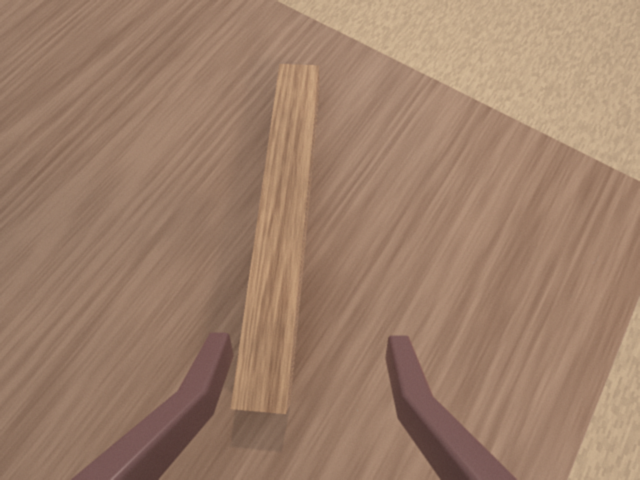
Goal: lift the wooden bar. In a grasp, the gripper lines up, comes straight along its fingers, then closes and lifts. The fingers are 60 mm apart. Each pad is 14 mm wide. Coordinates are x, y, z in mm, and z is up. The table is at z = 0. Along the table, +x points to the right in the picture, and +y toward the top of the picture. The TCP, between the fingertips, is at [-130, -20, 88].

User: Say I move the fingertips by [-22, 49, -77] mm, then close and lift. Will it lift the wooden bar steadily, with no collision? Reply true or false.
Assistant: true

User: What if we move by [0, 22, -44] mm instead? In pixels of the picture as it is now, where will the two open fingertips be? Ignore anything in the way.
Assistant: [259, 297] and [368, 298]
